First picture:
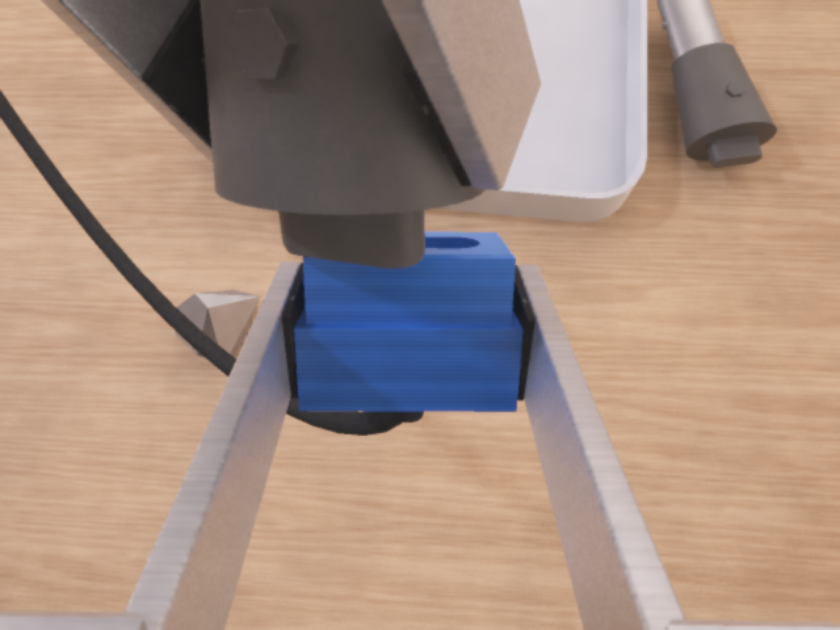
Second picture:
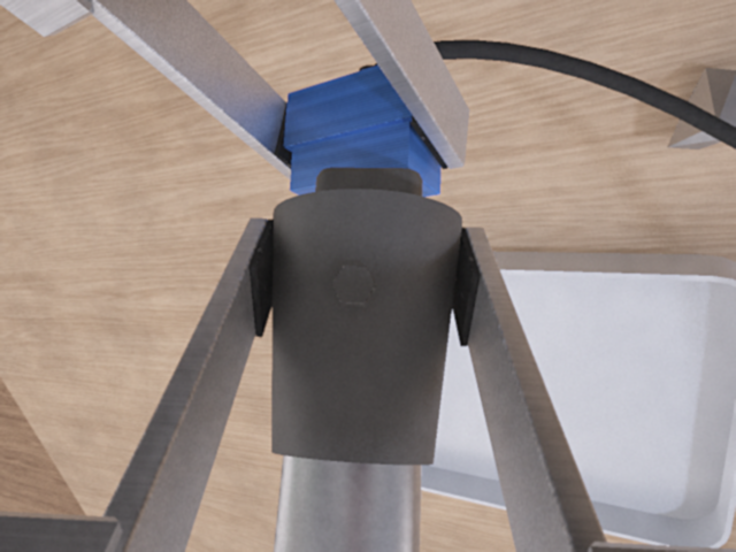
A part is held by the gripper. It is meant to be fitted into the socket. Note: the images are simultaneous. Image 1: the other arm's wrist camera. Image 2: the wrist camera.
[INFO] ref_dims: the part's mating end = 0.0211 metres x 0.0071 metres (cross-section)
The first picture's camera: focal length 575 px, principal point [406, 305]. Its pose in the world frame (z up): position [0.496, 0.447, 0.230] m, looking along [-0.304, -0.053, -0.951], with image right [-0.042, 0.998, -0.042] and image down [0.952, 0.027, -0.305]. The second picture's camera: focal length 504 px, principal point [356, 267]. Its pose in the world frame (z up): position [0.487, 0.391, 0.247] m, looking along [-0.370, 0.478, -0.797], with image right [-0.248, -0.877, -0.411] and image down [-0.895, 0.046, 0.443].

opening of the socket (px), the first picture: [408, 242]
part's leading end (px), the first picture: [352, 253]
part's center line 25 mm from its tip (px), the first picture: [335, 50]
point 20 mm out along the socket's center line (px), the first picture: [410, 103]
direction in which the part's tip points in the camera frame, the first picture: [0.04, 0.91, 0.42]
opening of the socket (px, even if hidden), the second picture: [363, 193]
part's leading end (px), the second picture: [369, 176]
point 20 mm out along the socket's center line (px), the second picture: [359, 281]
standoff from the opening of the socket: 1 mm
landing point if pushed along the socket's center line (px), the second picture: [369, 171]
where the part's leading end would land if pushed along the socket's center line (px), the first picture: [352, 259]
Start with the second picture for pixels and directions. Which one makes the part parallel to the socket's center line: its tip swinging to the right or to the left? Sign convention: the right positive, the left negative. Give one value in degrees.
-1
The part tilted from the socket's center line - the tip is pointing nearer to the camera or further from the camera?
further
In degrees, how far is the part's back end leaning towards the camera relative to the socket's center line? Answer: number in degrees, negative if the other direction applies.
+6
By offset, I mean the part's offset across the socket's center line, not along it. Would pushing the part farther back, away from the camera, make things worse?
No
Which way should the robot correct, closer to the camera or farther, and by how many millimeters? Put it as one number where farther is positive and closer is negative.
+13 mm
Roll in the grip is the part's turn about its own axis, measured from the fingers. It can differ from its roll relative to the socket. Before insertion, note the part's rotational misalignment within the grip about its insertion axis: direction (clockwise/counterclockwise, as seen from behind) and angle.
Counterclockwise, 5°
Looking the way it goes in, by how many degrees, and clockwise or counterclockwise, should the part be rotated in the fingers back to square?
It should be rotated 5° clockwise back to square.
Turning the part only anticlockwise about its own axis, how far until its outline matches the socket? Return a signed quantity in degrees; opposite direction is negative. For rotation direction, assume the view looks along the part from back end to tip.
+26
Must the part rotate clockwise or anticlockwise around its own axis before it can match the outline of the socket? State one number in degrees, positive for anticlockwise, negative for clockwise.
+26
